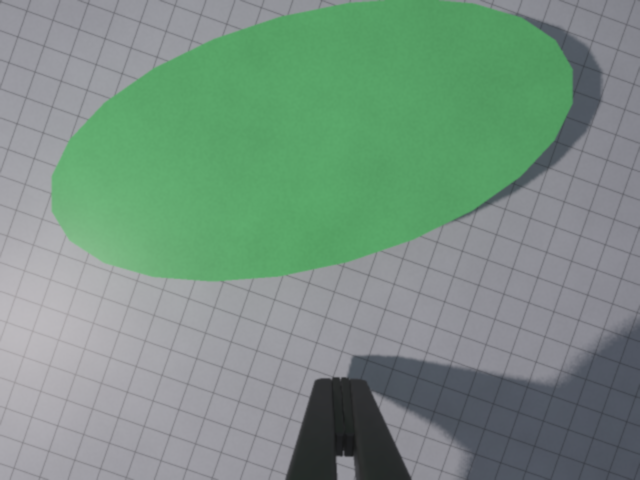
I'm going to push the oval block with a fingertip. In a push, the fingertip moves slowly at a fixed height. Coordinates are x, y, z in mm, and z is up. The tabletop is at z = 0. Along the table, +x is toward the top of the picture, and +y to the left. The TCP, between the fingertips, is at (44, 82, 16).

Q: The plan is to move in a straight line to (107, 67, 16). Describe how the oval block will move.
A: It slides, and turns counterclockwise by about 20° (seen from above).

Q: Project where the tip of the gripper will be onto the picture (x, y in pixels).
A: (393, 169)

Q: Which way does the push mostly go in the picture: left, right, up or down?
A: up

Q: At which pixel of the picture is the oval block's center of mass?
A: (313, 149)

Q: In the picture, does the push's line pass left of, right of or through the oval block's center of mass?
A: Right of it

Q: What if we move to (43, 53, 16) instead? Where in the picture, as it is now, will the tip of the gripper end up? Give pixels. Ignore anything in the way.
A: (439, 391)

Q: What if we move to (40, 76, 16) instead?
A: (362, 403)

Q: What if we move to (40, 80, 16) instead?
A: (345, 403)
